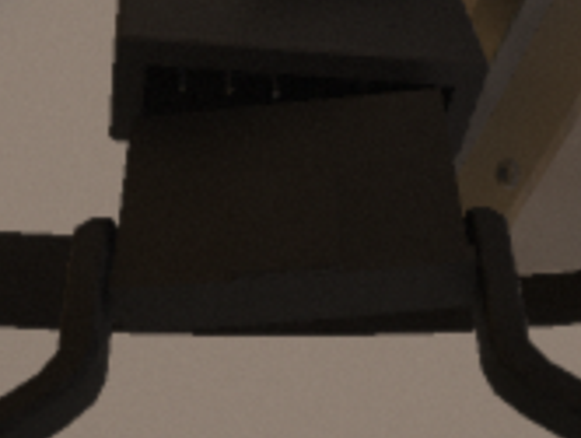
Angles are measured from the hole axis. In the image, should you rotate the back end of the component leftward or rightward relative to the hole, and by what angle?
Rightward, 5°

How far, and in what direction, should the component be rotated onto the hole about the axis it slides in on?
16 degrees clockwise

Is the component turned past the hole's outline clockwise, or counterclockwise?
counterclockwise

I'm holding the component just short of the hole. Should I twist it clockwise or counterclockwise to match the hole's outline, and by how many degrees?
Clockwise, 16 degrees.

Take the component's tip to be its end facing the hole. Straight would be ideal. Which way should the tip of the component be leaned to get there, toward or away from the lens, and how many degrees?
Away from the lens, 5°

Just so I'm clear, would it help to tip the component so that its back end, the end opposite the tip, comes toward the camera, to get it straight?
Yes

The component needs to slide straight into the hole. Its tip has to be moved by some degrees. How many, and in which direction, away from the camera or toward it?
5 degrees, away from the camera.

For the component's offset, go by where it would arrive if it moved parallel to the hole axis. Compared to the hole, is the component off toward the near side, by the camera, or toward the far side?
Toward the far side, 1 mm.

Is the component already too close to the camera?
No

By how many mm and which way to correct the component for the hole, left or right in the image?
2 mm right

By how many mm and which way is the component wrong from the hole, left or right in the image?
2 mm left

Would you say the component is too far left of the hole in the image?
Yes

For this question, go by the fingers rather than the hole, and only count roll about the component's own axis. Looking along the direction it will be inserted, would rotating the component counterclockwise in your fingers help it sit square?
No

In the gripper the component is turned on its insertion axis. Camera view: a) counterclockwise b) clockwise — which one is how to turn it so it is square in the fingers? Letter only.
b
